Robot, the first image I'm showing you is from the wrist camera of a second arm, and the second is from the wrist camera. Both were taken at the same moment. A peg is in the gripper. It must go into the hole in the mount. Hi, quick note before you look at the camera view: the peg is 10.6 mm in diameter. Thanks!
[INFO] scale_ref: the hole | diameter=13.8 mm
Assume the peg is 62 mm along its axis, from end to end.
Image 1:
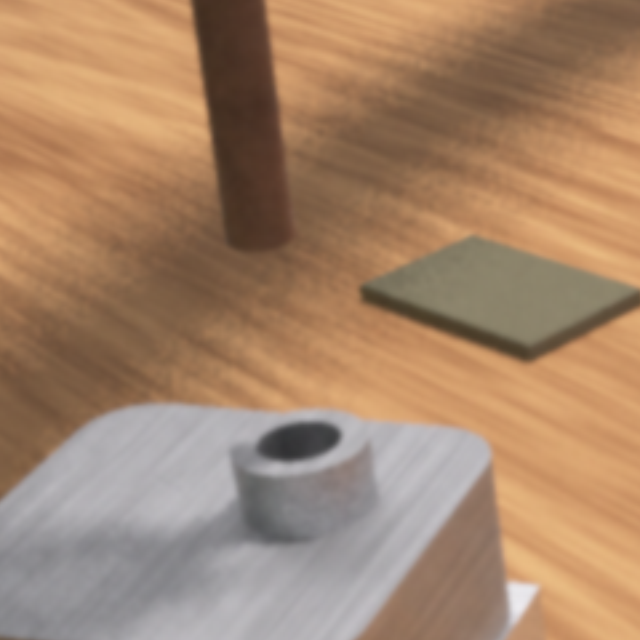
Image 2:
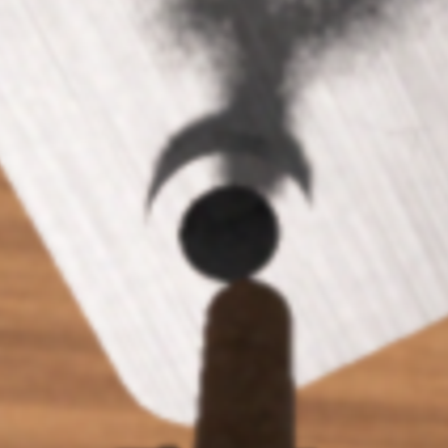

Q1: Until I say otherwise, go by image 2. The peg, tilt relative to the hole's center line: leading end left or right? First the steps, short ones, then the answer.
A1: Leading end at (248, 320)
30 mm back along its center line: (245, 415)
If it were straight, that would be at (263, 414)
The difference has a component of 17.5 px left
At about 9.47 px/mm, that's 17.5 / 9.47 = 1.8 mm
Its tail end leans asin(1.8 / 30) = 3° that way, so its leading end points right
So: Right
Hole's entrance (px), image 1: (299, 441)
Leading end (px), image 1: (260, 237)
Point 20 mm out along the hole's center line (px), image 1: (278, 327)
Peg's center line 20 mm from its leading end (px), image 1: (243, 111)
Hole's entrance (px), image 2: (229, 234)
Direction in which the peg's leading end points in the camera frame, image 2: [0.12, -0.41, 0.90]
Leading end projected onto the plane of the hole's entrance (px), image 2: (235, 234)
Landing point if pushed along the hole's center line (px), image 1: (296, 439)
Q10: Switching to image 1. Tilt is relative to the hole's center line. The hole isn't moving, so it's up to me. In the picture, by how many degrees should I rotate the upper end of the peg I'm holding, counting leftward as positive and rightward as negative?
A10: 2°
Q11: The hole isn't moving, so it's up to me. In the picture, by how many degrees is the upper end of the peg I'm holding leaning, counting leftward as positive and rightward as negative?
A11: -2°
